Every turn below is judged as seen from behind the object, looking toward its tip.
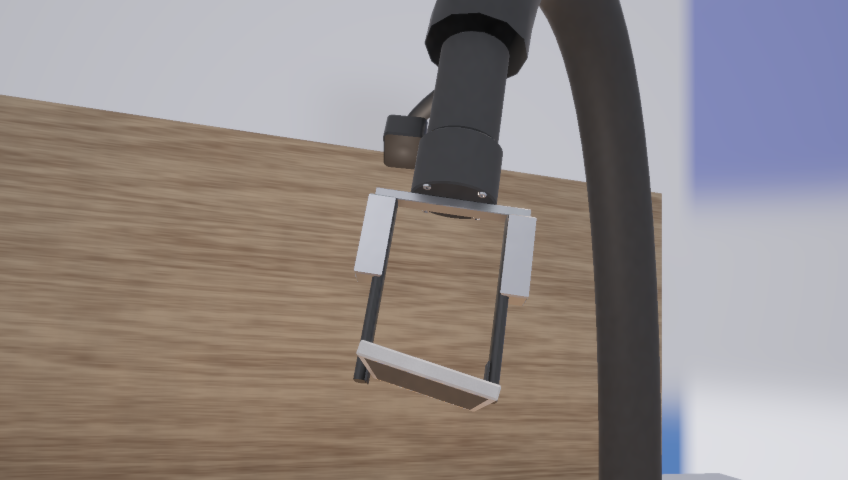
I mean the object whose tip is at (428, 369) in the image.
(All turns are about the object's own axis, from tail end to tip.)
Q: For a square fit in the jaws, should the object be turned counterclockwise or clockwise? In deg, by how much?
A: clockwise, 9°
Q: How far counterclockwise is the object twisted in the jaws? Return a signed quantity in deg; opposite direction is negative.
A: +9
